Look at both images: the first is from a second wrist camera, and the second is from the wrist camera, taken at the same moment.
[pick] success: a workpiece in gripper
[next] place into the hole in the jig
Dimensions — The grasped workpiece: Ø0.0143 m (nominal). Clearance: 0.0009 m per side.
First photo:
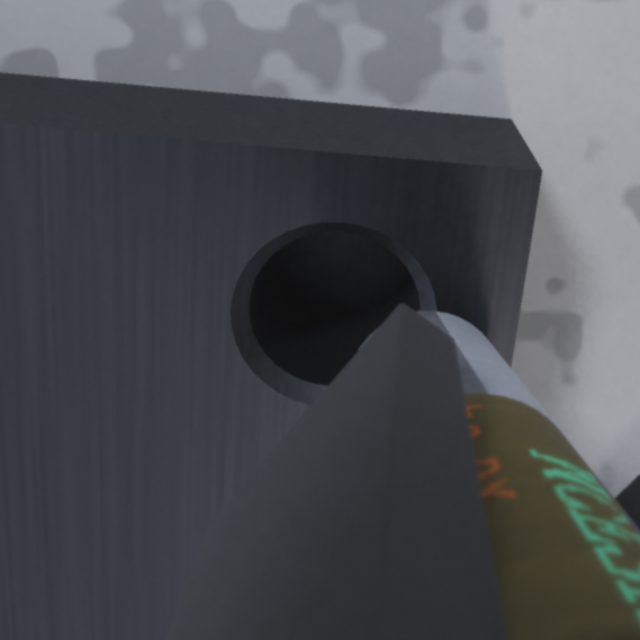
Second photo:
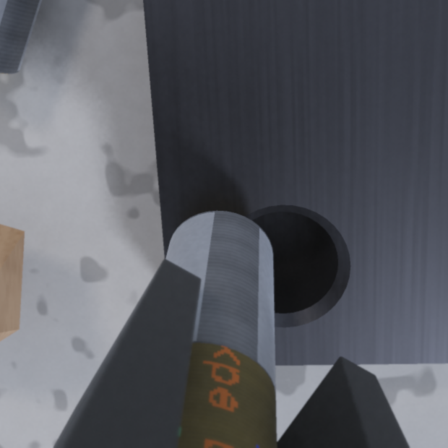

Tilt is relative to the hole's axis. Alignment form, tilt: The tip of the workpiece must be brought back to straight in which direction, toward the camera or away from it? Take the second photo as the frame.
The tip must be brought back 14° away from the camera.
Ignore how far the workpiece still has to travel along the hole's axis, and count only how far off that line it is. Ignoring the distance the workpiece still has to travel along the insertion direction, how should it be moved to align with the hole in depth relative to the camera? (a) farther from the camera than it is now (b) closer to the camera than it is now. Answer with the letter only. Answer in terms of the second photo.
a
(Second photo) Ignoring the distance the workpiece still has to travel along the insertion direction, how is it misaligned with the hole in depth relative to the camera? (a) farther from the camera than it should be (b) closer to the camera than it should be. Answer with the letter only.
b
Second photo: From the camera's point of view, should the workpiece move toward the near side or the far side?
Toward the far side.
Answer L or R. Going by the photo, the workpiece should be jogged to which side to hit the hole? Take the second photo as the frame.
R
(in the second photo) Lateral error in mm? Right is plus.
-8.7 mm
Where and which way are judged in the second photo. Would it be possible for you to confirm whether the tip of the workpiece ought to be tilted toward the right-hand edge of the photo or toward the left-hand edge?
It ought to be tilted toward the left-hand edge.
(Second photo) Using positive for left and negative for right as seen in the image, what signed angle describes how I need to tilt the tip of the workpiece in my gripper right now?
3°
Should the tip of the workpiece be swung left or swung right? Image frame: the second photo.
It should be swung left.
